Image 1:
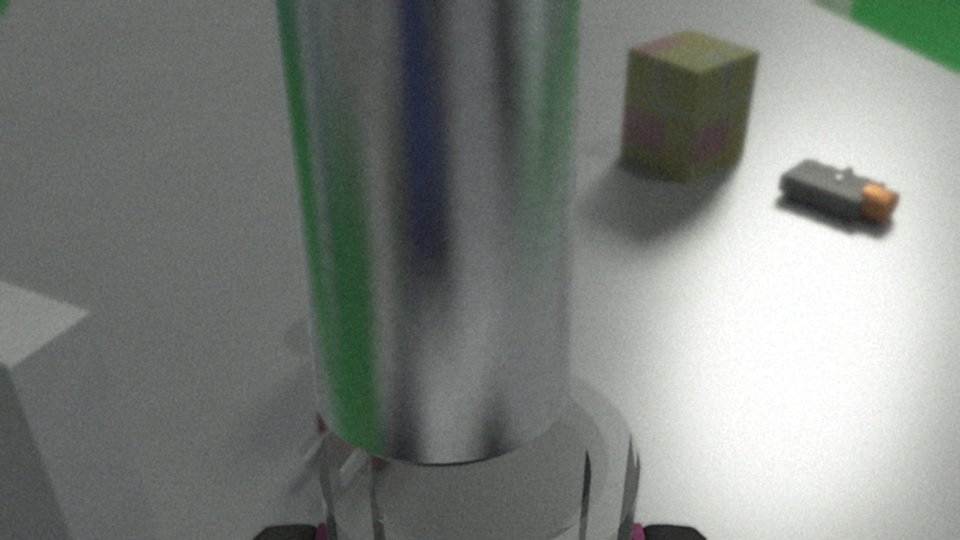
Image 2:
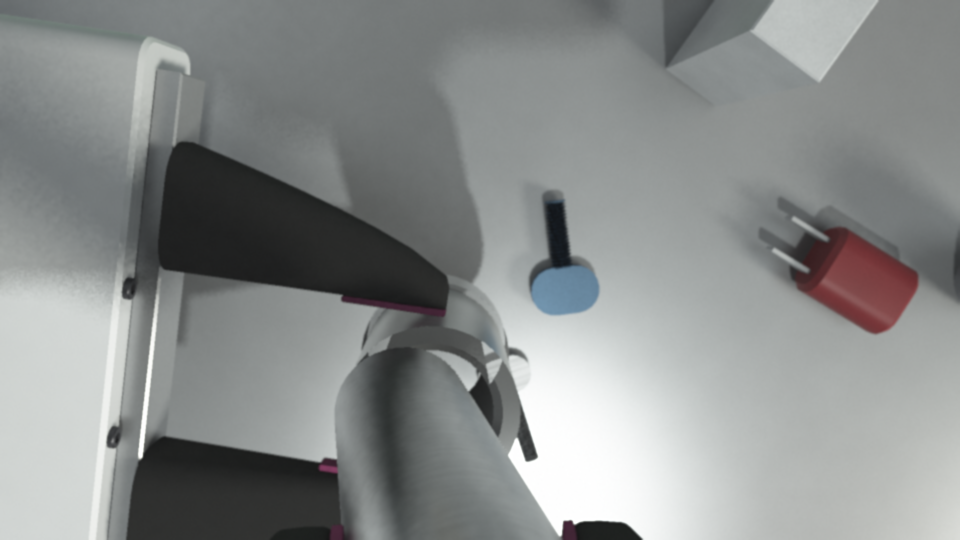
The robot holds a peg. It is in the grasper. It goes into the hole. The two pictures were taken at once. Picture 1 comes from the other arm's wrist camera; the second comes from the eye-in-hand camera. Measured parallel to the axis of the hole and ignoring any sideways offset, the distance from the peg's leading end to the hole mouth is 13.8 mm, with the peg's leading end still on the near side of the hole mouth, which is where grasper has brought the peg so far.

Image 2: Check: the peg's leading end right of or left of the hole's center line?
Left

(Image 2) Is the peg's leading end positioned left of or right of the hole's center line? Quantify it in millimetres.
Left, 6 mm

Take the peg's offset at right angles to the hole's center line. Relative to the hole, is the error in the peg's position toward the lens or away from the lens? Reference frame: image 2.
Toward the lens

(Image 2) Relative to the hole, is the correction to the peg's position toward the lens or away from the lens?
Away from the lens

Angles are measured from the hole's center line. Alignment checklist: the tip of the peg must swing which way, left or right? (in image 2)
right

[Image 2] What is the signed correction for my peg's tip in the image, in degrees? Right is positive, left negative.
8°
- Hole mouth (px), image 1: [479, 452]
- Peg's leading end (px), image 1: [443, 401]
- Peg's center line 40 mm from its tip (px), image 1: [429, 23]
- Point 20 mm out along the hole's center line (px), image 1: [479, 319]
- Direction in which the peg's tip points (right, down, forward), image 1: [0.01, 0.91, 0.42]
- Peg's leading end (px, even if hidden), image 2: [401, 410]
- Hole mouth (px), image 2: [431, 413]
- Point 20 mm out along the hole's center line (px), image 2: [429, 442]
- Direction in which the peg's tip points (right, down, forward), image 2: [-0.18, -0.13, 0.98]
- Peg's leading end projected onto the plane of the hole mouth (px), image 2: [404, 392]
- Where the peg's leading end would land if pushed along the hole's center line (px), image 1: [446, 491]
